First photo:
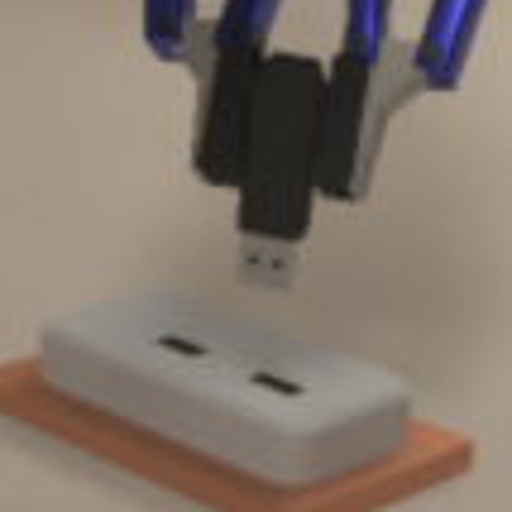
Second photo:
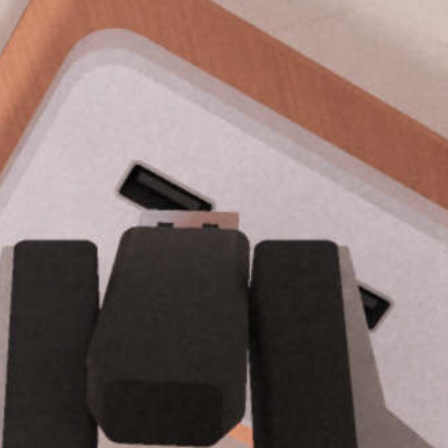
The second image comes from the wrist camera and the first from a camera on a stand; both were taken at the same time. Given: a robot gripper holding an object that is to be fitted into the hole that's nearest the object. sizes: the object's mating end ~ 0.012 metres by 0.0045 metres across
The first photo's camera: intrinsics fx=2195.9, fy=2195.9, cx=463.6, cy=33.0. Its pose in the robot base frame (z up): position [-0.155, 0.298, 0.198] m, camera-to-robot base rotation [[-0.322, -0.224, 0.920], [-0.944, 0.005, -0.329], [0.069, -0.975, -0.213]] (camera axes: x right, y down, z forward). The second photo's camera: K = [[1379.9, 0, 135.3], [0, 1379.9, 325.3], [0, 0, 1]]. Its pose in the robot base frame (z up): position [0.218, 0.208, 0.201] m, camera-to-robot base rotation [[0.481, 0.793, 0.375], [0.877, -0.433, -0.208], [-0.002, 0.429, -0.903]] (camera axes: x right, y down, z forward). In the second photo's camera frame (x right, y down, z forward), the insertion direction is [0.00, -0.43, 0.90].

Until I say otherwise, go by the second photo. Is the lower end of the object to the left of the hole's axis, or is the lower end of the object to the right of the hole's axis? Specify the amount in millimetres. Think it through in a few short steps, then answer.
Tip at (189, 227), hole at (165, 199)
Gap along the axis ≈ 24.4 mm
Pushed straight in, it lands at (183, 163)
Its miss has a component of 20.5 px to the right
Scale that way ≈ 7.22 px/mm
Offset = 20.5 / 7.22 = 2.8 mm
=> 2.8 mm right

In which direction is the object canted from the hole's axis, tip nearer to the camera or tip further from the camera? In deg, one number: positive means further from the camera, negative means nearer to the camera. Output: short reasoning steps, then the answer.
If it were straight, the object would be seen about 21° from end-on
It's seen about 19° from end-on
Its back end leans 21 - 19 = 2° nearer to the camera, so its tip points further from the camera
=> +2

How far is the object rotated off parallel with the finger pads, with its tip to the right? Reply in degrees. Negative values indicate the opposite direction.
+5

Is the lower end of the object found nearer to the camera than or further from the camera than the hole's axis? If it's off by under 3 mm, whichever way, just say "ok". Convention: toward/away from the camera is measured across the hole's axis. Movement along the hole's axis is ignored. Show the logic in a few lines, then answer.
The second photo: tip at (189, 227), hole at (165, 199)
The first photo: tip at (265, 283), hole at (276, 384)
Let g be the gap along the axis, d the offset away from the second photo's camera, and s the offset to the right in the second photo
s ≈ 2.8 mm
In the second photo it looks 3.6 mm out along the axis: 0.35 g + 0.94 d - 0.02 s = 3.6
In the first photo it looks 21.0 mm out along the axis: 0.93 g + 0.36 d + 0.06 s = 21.0
Solving: g = 24.4 mm, d = -5.2 mm
=> nearer

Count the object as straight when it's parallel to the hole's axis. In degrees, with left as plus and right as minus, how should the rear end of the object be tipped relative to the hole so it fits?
-5°

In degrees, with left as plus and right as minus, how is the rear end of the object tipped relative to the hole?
+5°

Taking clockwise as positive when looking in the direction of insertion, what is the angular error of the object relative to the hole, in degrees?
-30°

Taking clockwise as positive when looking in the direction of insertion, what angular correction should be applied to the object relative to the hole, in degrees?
30°
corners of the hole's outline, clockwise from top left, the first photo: (247, 379), (264, 373), (306, 390), (289, 395)
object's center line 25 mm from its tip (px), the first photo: (279, 173)
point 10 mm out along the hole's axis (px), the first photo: (279, 340)
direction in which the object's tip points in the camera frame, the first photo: [-0.14, 0.95, 0.26]
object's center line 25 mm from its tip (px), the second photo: (178, 305)
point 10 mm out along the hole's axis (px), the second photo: (167, 225)
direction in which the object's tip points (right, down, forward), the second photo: [0.08, -0.39, 0.92]
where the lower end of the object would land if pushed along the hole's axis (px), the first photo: (259, 391)
